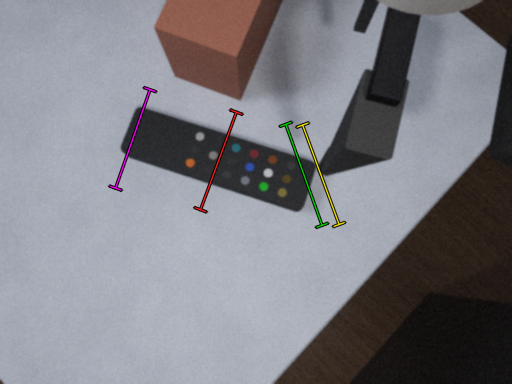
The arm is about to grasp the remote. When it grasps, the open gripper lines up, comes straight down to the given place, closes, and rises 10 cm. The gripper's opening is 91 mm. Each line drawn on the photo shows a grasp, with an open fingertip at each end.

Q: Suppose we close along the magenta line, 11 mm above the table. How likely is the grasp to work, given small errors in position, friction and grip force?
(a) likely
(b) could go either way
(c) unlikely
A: a
